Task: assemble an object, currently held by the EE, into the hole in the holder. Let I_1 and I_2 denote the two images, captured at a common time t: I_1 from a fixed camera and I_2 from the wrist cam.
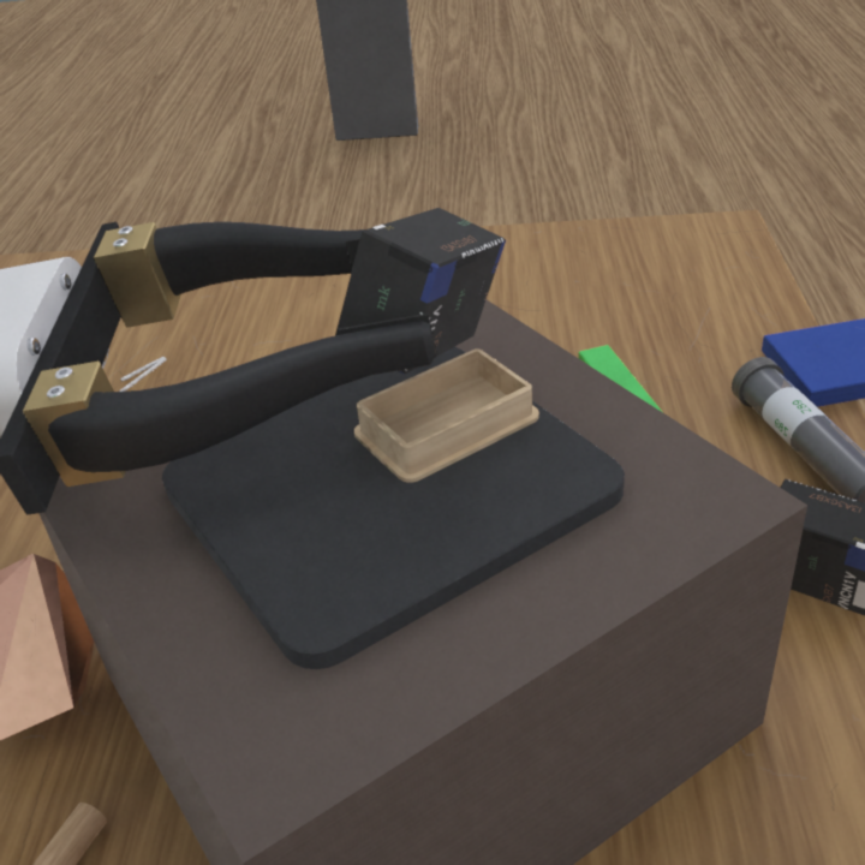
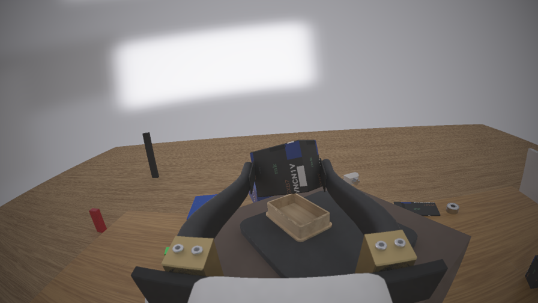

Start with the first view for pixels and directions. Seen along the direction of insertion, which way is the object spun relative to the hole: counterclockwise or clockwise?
It's spun counterclockwise.

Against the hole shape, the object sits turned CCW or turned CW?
CCW

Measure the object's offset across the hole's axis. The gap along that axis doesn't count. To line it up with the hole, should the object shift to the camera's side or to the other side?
the camera's side

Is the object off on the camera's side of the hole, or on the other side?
the other side

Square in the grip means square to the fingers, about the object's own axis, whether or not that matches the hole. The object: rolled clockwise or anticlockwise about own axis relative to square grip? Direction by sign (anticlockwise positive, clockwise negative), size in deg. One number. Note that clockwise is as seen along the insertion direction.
-34

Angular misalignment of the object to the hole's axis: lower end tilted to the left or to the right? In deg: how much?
21° left

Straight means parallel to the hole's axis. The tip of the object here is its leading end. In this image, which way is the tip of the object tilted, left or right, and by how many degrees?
Left, 21 degrees

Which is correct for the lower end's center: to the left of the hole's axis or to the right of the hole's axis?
left

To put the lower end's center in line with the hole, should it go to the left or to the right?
right

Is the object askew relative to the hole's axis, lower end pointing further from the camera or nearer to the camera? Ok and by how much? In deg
6° nearer

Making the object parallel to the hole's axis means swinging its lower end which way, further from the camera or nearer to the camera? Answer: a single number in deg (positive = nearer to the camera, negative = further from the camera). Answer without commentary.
-6
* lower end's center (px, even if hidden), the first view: [406, 338]
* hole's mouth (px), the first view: [444, 394]
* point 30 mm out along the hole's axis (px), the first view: [436, 309]
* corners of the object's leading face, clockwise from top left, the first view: [337, 338], [409, 306], [470, 337], [404, 374]
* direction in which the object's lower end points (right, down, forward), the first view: [-0.27, 0.83, 0.49]
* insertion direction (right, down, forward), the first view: [0.08, 0.79, 0.61]
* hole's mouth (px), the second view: [296, 207]
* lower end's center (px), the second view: [290, 192]
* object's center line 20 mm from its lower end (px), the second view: [285, 164]
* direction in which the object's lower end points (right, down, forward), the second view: [0.17, 0.98, -0.09]
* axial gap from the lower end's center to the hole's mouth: 18.6 mm
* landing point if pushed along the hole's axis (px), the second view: [292, 214]
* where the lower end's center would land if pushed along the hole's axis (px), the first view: [412, 389]

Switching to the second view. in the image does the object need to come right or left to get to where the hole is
right
